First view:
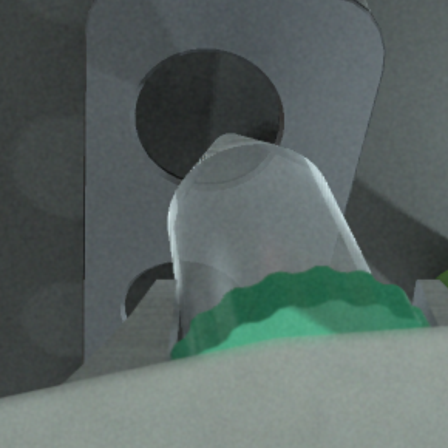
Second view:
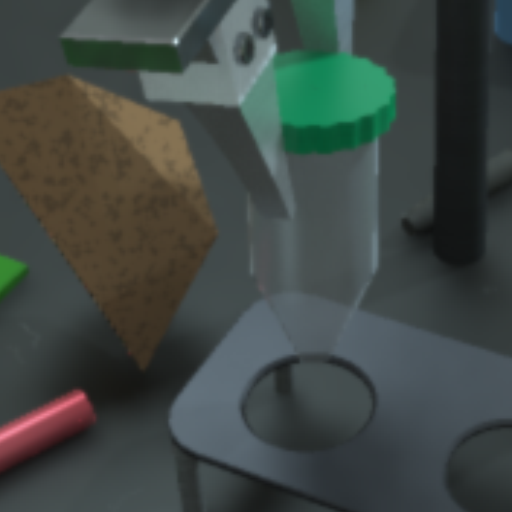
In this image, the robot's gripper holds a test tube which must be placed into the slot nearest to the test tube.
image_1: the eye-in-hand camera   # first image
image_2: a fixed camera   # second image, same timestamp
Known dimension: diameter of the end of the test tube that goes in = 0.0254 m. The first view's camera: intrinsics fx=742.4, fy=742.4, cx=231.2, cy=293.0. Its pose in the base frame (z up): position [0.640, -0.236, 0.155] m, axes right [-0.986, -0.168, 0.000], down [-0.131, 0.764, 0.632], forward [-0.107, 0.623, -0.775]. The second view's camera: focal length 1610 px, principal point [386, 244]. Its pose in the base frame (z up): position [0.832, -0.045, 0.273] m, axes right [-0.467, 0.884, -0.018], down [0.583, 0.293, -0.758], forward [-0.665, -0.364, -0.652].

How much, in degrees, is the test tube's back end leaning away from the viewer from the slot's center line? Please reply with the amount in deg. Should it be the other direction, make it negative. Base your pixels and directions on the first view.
-1.2
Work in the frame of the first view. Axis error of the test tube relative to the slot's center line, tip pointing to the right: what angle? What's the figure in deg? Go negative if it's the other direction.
-8.4
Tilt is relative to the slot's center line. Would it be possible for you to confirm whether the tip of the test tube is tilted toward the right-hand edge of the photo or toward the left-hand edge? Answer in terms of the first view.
It is tilted toward the left-hand edge.
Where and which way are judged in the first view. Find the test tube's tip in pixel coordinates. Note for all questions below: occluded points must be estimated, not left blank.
[229, 149]
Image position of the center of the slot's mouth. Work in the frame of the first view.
[207, 124]
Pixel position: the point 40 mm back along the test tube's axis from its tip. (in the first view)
[271, 287]
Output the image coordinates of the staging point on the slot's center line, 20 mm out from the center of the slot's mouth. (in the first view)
[203, 179]
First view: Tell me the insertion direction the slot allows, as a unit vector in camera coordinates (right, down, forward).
[0.00, -0.63, 0.77]
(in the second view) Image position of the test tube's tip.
[314, 356]
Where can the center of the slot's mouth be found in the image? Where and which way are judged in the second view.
[308, 400]
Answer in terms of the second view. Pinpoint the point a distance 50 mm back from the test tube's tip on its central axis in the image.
[311, 146]
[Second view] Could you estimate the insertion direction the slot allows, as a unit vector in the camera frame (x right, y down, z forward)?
[0.02, 0.76, 0.65]
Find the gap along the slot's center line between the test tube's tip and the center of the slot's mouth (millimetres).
9.3 mm
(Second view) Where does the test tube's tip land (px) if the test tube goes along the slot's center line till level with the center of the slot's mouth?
[316, 387]
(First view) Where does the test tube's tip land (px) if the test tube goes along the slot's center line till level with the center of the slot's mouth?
[229, 125]
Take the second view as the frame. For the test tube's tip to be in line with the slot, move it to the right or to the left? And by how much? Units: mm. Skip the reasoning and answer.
Left, 1.9 mm
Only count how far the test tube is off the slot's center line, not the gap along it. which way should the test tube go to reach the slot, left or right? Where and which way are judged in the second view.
left
